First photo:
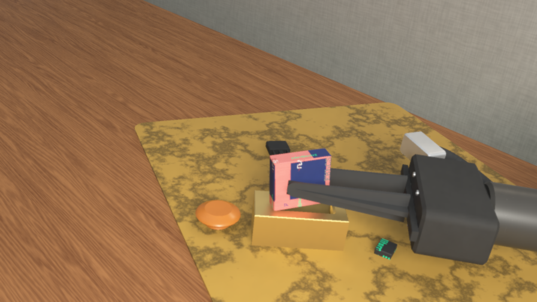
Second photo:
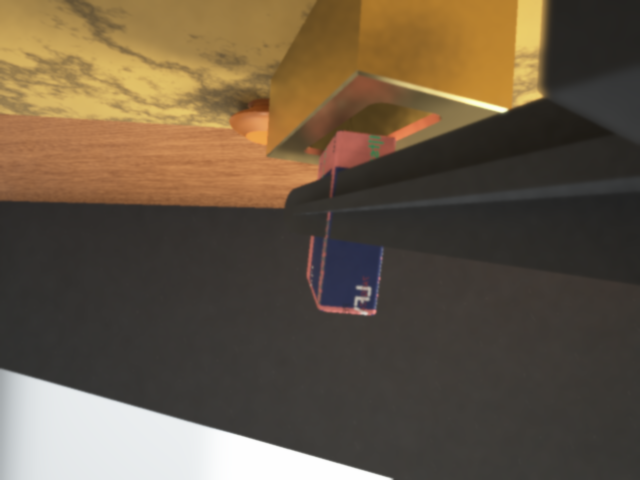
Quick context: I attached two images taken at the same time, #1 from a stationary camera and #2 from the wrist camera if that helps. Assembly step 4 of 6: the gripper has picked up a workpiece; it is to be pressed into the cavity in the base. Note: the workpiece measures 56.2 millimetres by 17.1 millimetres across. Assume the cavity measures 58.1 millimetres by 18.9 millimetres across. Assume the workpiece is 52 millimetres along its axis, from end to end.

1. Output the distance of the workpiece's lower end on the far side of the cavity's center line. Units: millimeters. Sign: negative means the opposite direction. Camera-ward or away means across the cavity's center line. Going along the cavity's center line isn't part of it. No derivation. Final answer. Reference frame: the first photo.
+0.2
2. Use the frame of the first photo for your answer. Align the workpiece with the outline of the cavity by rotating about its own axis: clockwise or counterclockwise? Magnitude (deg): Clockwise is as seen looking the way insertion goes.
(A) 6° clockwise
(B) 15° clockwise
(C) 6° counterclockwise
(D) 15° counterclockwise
B
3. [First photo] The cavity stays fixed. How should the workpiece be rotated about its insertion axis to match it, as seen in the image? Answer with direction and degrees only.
clockwise 15 degrees
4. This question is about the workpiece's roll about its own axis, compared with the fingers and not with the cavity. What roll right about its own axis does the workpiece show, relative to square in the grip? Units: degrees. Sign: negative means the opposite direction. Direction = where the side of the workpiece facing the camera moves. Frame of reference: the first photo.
+25
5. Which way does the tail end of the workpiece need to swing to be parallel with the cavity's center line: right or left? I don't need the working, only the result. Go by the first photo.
right
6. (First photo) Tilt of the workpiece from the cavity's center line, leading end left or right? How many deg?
right, 6°
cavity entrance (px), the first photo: (303, 205)
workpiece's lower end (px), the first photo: (298, 201)
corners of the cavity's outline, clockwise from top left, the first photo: (274, 198), (331, 202), (334, 212), (274, 208)
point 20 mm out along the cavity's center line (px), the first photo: (306, 188)
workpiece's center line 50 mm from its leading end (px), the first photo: (300, 157)
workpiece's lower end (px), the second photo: (350, 149)
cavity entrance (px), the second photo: (360, 138)
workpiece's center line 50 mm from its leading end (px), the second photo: (334, 287)
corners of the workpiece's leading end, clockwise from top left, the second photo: (338, 129), (397, 137), (358, 162), (319, 157)
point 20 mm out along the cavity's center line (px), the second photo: (356, 196)
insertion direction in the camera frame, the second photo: [0.07, -1.00, 0.01]
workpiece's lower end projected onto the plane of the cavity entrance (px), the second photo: (351, 141)
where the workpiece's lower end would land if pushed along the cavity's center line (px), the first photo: (298, 204)
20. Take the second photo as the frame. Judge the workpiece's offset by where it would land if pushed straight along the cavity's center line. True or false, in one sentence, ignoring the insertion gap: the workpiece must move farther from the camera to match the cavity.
False, it must not move farther from the camera.
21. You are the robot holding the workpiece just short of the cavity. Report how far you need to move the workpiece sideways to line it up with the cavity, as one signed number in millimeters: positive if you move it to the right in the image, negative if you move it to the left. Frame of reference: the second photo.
+3.2 mm
